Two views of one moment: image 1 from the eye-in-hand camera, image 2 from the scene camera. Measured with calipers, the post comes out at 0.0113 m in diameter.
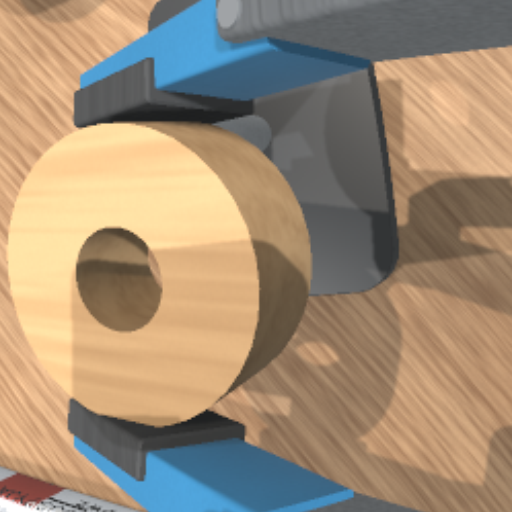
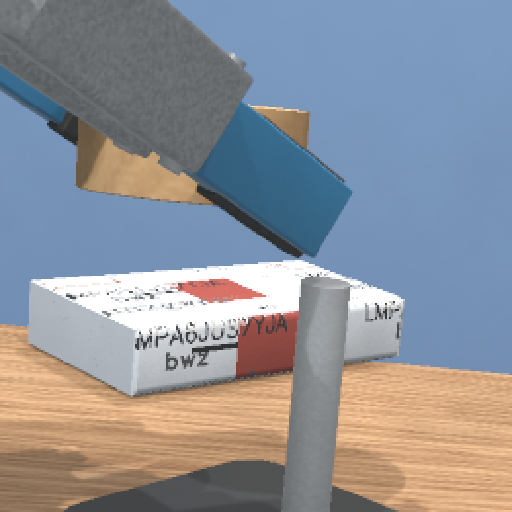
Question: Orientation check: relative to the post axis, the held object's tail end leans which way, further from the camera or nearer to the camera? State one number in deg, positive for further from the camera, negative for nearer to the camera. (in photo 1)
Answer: 3.3
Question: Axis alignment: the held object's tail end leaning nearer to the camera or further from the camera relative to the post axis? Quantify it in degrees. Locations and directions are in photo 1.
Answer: 3.3° further
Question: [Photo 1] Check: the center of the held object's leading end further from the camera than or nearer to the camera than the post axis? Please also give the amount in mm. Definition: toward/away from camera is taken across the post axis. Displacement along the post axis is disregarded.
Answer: 18 mm nearer
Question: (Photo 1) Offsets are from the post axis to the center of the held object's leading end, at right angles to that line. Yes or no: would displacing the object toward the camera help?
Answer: No
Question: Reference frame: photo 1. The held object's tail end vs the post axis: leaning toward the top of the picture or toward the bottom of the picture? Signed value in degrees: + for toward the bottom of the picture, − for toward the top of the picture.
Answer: 5.4
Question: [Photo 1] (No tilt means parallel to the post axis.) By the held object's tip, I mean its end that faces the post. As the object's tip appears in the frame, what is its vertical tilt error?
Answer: Tip tilted up
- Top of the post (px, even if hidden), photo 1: [145, 114]
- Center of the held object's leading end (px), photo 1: [186, 257]
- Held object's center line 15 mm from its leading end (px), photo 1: [140, 272]
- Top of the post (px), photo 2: [325, 283]
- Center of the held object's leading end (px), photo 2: [191, 195]
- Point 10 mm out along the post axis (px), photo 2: [329, 240]
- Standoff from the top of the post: 15 mm
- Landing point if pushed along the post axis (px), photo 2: [188, 258]
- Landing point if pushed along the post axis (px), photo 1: [219, 250]
